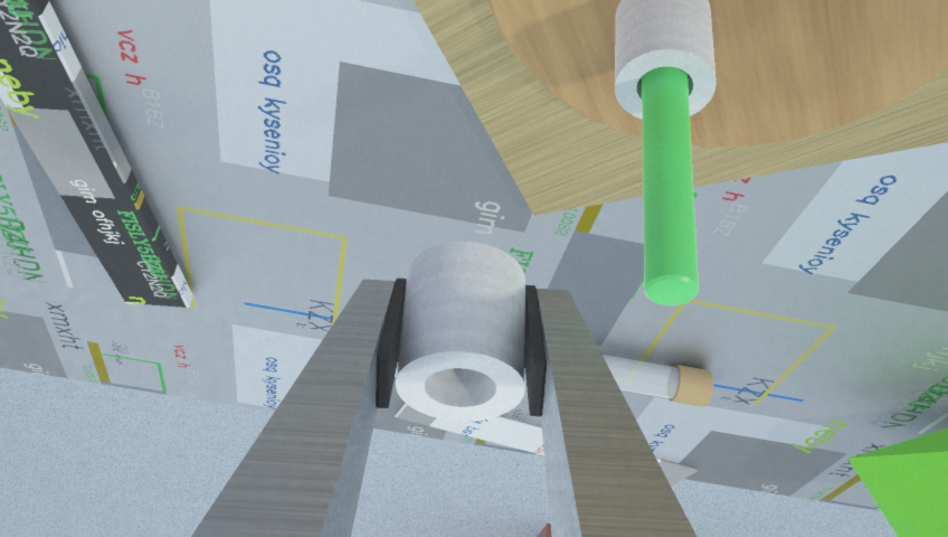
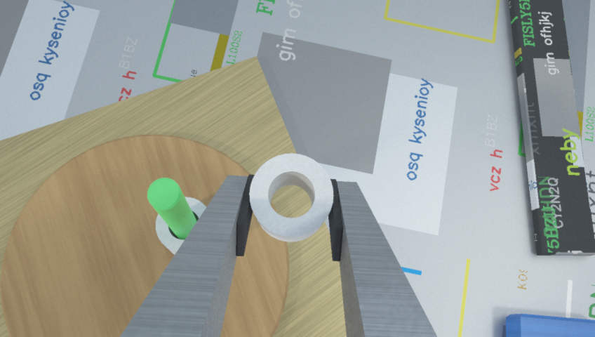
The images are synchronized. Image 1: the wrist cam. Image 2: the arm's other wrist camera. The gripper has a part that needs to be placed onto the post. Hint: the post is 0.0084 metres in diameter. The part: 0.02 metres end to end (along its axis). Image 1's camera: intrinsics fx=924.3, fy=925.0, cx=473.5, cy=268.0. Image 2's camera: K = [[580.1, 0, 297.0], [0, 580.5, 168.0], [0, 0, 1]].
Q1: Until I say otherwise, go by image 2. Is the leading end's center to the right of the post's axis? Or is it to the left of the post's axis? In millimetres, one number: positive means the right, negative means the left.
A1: 32.1
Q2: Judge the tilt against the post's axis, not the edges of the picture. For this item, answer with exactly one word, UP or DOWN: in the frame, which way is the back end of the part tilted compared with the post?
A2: DOWN
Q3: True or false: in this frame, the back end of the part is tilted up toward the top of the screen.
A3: False
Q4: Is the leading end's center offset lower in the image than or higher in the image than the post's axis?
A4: Lower
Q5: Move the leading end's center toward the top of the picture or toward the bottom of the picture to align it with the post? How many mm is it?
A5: 3.1 mm up
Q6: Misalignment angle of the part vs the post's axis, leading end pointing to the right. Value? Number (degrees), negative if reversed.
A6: 3
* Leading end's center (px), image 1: (466, 279)
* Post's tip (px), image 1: (671, 292)
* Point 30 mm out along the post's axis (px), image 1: (677, 473)
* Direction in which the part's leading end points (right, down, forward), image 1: [0.04, -0.77, 0.63]
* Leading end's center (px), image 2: (290, 205)
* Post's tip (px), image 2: (163, 193)
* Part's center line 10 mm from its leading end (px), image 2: (291, 200)
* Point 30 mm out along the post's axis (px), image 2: (142, 160)
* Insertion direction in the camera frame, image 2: [-0.08, 0.27, 0.96]
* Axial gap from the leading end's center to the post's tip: 2.2 mm
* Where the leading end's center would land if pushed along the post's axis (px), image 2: (290, 207)
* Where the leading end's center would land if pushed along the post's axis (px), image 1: (467, 267)
